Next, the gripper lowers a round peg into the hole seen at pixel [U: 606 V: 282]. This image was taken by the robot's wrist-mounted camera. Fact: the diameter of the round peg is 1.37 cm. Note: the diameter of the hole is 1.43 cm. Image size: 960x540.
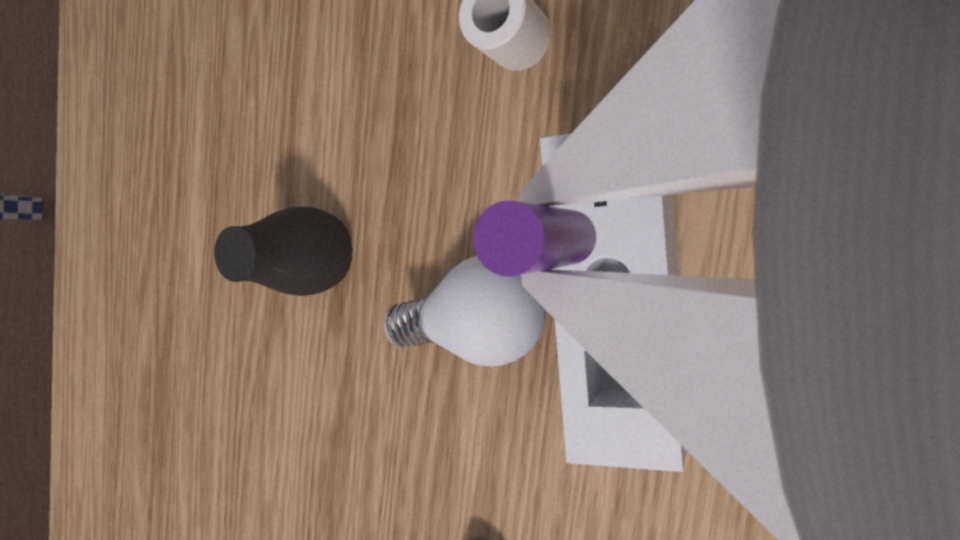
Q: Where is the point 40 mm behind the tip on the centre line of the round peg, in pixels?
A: (510, 238)

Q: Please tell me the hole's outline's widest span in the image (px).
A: 50 px

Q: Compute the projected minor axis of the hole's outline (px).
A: 49 px

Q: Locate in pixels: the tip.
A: (568, 237)

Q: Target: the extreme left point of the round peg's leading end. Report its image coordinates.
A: (542, 237)

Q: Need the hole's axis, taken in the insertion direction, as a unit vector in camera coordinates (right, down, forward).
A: [0.41, -0.06, 0.91]

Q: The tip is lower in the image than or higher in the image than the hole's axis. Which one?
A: Higher

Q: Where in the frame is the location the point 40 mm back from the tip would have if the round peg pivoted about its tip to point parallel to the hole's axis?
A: (510, 238)

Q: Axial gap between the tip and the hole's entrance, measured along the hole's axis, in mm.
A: Can't tell exactly when looking along the axis: about 23 to 40 mm. A look from the side would help.

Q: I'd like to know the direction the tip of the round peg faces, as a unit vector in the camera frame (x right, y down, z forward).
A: [0.41, -0.06, 0.91]

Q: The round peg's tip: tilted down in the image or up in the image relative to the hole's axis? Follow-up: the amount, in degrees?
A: 0 degrees

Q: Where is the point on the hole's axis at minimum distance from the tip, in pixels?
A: (584, 291)

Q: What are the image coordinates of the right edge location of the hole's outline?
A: (632, 283)

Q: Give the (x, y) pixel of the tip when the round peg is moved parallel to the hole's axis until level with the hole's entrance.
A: (593, 236)

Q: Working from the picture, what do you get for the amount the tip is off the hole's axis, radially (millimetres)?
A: 13.7 mm
